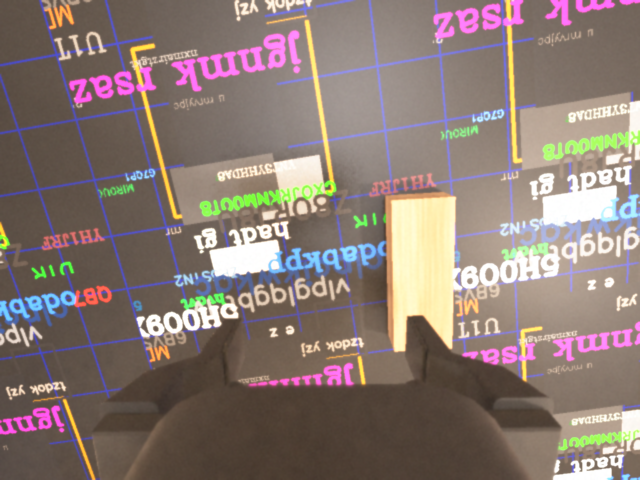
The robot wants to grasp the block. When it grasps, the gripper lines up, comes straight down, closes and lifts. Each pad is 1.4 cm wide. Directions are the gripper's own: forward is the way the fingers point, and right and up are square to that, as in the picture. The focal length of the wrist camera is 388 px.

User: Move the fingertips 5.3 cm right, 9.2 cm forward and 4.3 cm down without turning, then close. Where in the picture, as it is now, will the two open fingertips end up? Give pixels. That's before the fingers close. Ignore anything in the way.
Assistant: [370, 327] and [460, 326]

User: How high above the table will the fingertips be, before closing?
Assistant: 0.8 cm

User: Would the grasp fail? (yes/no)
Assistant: no

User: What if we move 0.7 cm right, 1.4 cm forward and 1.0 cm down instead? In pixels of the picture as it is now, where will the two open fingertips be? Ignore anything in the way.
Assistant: [272, 343] and [416, 341]

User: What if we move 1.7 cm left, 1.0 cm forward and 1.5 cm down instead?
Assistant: [203, 362] and [349, 360]

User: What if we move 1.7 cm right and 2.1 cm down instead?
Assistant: [296, 393] and [452, 391]

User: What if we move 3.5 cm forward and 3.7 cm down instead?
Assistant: [264, 375] and [385, 374]
